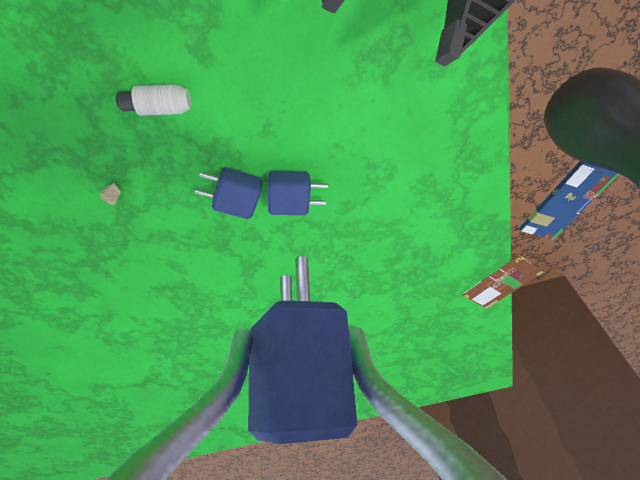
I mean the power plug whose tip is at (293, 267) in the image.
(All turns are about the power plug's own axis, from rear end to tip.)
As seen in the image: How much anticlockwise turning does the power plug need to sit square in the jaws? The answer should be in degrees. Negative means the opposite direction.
18
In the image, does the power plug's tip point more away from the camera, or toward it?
away
